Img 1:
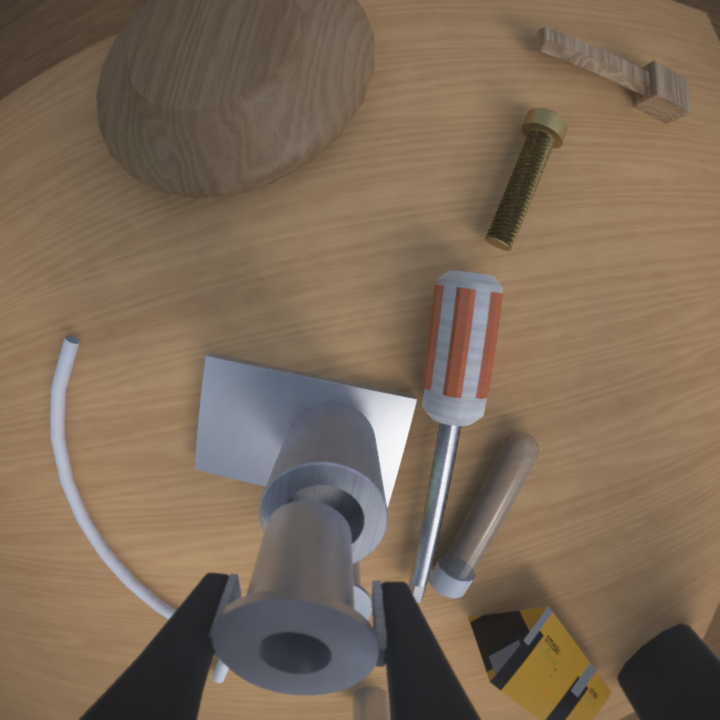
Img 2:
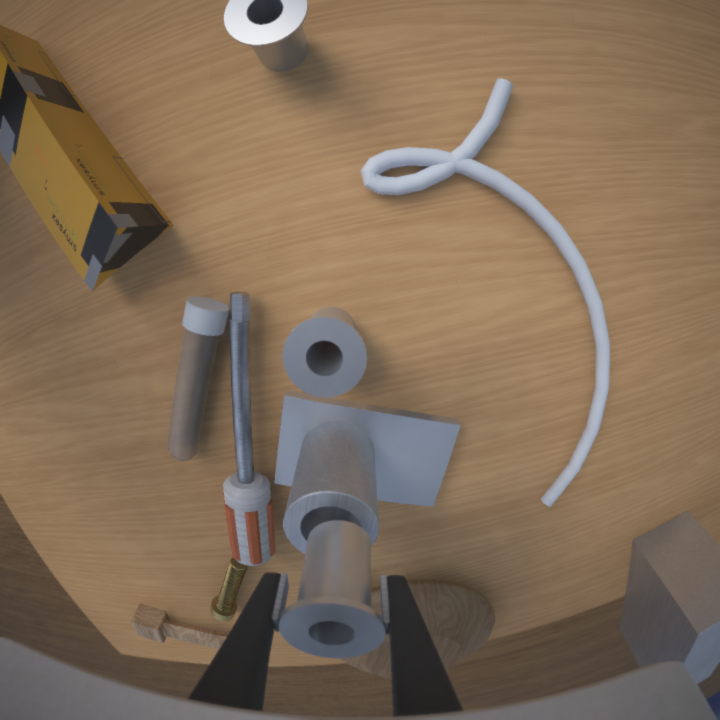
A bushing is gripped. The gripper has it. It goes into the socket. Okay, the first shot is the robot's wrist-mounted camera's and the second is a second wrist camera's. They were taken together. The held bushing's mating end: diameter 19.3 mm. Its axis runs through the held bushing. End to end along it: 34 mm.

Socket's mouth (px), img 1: (323, 520)
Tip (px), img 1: (308, 536)
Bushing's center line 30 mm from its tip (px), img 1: (296, 638)
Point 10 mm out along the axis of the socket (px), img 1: (320, 545)
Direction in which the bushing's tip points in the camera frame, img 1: [-0.04, -0.19, 0.98]
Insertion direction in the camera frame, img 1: [-0.03, -0.19, 0.98]
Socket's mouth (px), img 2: (330, 529)
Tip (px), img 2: (339, 543)
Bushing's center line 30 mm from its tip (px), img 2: (332, 622)
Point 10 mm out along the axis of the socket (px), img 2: (328, 551)
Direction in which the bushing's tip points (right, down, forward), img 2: [0.02, -0.32, 0.95]
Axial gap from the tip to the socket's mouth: 6.6 mm
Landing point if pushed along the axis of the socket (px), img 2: (340, 529)
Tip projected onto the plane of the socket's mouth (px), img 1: (310, 520)
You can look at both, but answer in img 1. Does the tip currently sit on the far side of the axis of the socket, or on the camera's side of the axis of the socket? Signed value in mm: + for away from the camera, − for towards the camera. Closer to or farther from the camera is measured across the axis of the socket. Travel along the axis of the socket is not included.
0.5
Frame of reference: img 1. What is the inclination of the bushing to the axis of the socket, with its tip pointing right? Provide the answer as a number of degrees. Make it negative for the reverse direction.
-1
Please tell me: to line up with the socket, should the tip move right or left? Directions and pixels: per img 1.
Right
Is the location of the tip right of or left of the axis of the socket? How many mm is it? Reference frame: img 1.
Left, 2.9 mm
